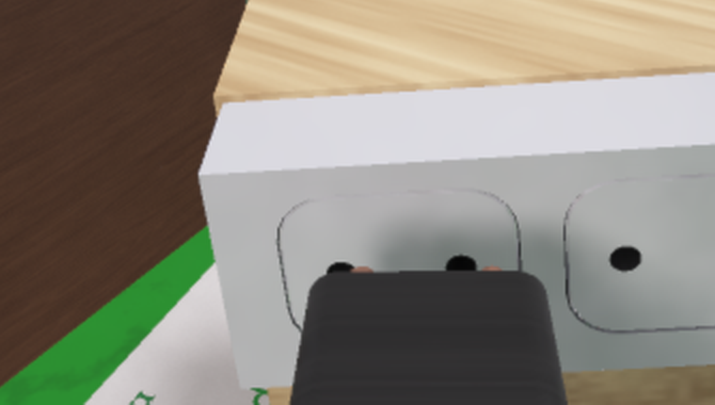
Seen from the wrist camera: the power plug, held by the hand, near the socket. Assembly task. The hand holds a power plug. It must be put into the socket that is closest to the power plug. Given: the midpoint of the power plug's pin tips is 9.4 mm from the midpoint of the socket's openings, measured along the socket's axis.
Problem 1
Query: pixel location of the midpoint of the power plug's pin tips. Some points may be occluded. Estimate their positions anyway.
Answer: (427, 277)

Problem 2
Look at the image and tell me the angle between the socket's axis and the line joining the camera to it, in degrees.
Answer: 41

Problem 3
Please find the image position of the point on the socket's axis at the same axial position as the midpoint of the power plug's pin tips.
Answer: (399, 314)

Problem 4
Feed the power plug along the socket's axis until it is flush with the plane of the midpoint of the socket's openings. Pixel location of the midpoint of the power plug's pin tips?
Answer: (427, 234)

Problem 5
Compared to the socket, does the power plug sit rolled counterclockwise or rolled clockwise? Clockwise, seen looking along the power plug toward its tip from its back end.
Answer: clockwise

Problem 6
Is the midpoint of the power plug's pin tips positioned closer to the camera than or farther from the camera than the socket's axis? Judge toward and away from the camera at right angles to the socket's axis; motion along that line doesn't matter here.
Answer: closer

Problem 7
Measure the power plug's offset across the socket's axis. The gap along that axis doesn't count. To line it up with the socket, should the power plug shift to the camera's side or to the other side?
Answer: the other side

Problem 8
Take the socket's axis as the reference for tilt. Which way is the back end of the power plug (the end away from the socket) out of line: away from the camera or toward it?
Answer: Toward it

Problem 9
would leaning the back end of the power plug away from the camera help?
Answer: yes

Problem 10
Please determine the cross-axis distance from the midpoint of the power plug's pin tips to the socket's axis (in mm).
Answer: 8
